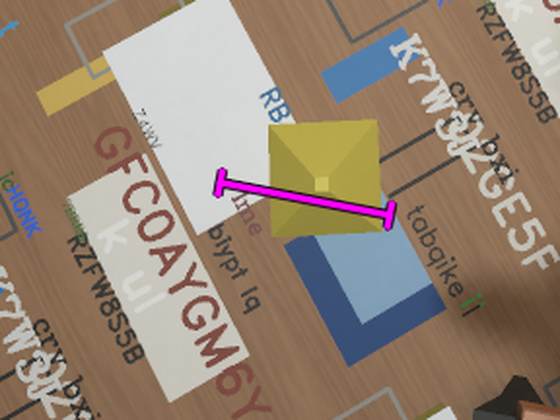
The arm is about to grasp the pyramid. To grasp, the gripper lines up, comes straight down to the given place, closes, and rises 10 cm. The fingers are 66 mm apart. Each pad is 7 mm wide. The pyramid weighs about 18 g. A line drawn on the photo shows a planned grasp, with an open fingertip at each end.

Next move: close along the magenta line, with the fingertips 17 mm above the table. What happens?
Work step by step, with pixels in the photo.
Open fingertips: (220, 182) and (389, 215)
Way in: clear.
The fingers overlap it by 9 mm from their tips.
They meet a corner or a slope.
That's too steep for friction to hold.
Answer: It slips out of the fingers as they lift.
